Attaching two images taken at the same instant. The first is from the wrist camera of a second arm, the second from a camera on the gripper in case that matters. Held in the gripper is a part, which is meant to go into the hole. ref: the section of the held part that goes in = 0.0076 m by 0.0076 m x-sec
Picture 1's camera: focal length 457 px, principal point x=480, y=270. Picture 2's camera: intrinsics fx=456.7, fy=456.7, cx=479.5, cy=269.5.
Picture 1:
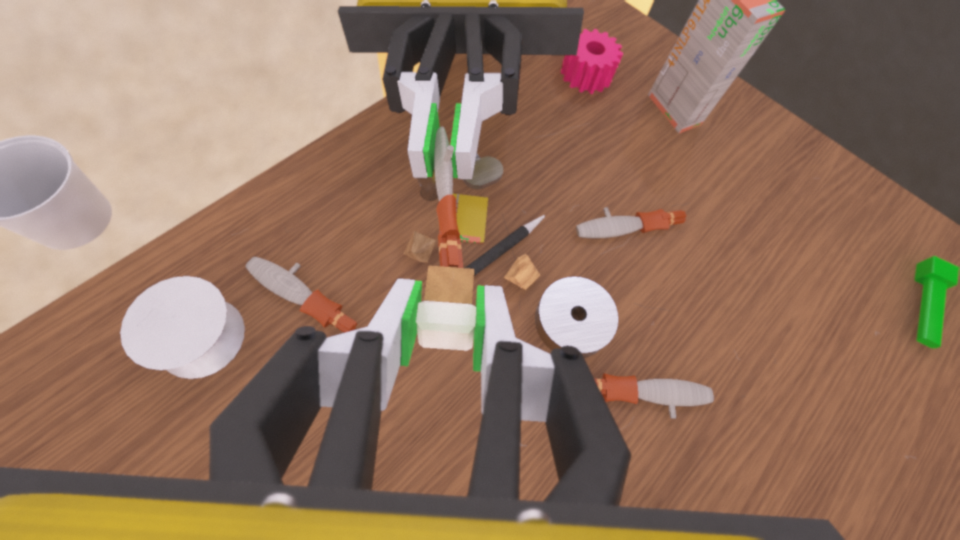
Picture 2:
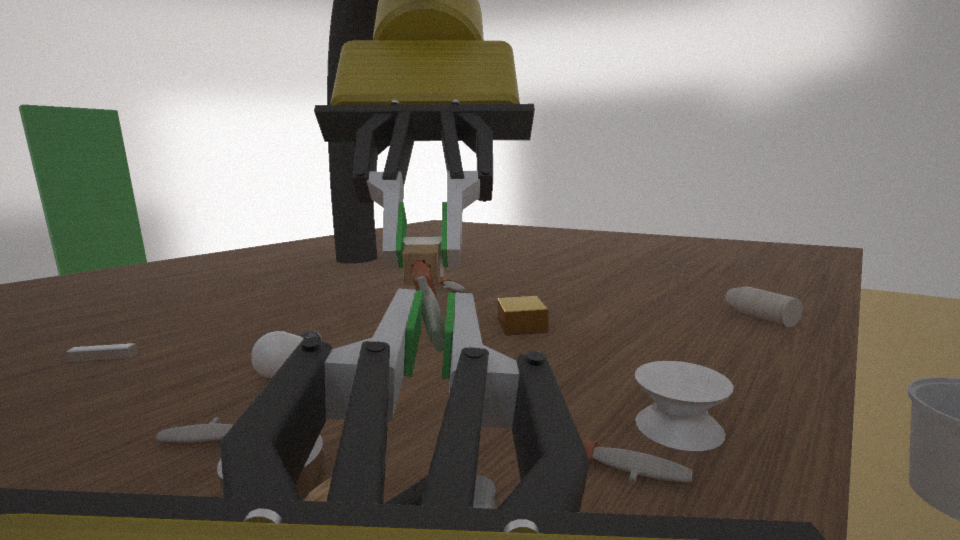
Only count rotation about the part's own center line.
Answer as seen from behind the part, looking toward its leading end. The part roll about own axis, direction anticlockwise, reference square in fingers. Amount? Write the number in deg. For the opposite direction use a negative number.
17.7

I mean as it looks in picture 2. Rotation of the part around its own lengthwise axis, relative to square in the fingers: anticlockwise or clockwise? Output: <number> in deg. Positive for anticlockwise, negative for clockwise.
17.7
